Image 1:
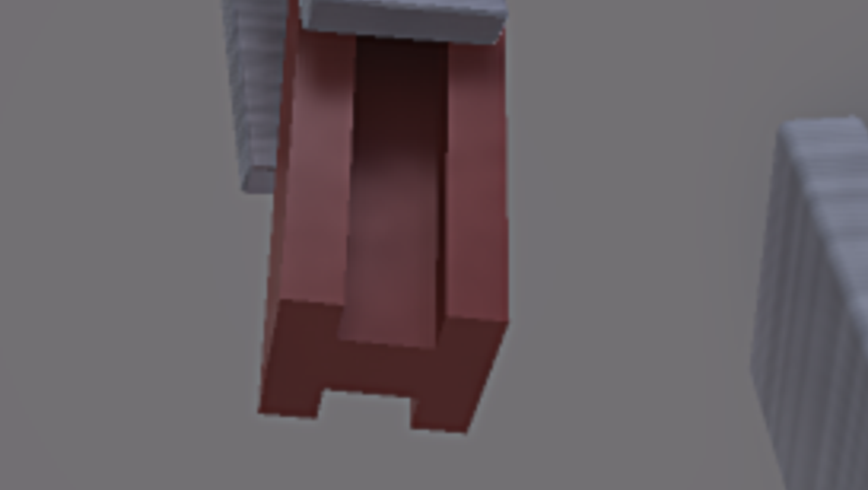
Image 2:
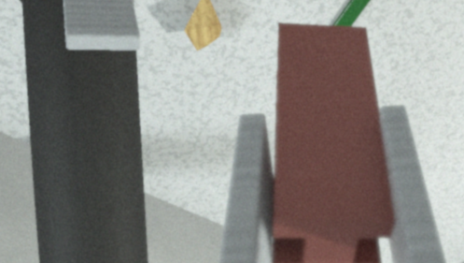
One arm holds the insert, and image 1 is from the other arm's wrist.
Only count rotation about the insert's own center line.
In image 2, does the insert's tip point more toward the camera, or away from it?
Away
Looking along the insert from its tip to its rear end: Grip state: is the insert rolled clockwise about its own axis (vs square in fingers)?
No
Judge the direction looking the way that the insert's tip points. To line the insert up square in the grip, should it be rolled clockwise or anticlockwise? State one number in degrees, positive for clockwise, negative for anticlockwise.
-7
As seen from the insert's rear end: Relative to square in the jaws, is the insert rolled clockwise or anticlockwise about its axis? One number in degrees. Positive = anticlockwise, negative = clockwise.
-7
